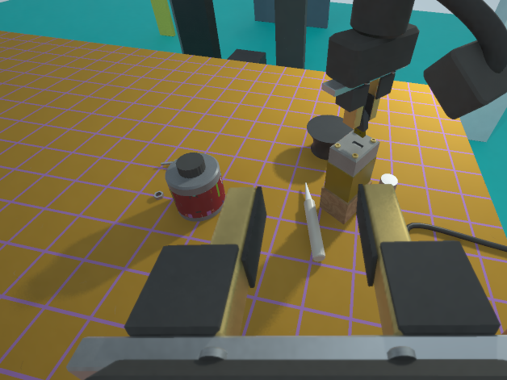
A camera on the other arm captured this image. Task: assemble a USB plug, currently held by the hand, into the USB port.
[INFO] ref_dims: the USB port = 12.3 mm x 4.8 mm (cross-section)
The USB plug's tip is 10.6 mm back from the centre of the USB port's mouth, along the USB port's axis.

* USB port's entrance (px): (357, 144)
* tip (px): (359, 134)
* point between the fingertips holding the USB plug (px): (359, 119)
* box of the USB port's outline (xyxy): [351, 140, 364, 148]
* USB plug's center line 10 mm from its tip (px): (359, 127)
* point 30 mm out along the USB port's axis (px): (362, 120)
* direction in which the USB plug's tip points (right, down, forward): [0.14, 0.61, 0.78]
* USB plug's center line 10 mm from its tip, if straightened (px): (361, 126)
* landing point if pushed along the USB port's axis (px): (358, 142)
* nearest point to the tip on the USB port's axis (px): (359, 136)
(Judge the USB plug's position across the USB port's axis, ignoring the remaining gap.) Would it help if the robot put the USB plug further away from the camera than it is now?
No
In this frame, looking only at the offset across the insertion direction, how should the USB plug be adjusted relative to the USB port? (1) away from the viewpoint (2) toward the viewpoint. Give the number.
2
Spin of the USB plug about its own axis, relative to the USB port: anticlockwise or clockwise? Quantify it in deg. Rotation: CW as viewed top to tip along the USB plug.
Unclear from this view: probably between 22 degrees clockwise and 11 degrees anticlockwise. I'd look again from closer, or from another side.
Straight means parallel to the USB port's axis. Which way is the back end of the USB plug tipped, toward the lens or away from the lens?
Toward the lens
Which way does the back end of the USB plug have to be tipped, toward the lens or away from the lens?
Away from the lens
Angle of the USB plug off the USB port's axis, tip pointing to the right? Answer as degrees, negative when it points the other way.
+7
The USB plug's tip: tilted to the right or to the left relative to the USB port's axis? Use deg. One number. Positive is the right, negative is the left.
+7
